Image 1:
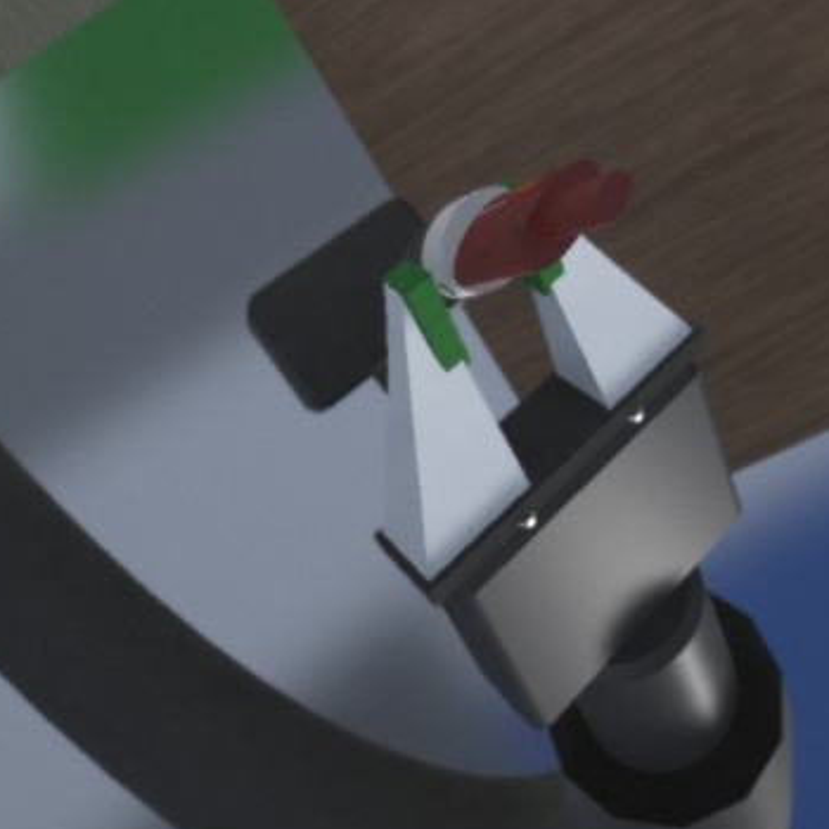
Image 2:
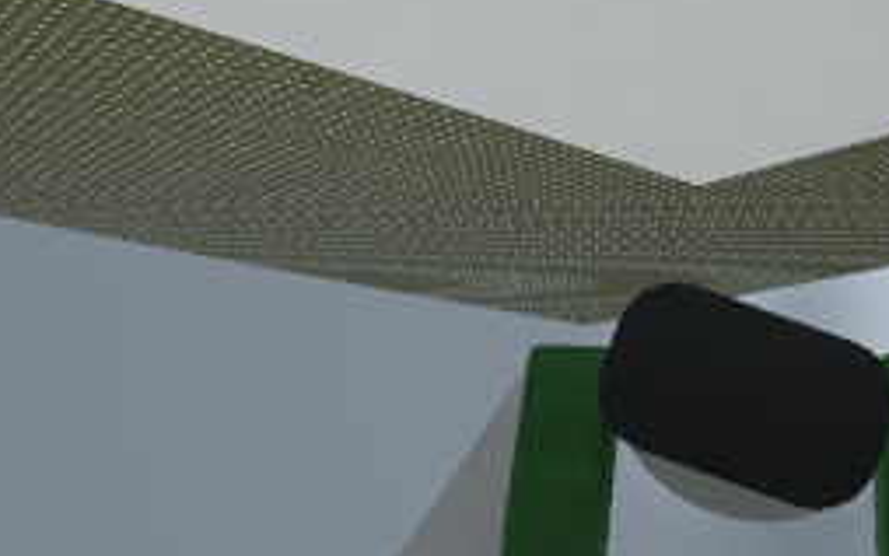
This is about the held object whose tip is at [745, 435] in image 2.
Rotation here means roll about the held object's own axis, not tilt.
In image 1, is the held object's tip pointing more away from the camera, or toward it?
toward
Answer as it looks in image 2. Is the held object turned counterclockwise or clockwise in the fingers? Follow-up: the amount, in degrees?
18 degrees clockwise
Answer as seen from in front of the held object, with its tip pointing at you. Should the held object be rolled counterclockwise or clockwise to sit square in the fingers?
clockwise
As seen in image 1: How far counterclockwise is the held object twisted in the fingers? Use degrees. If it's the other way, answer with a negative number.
+18
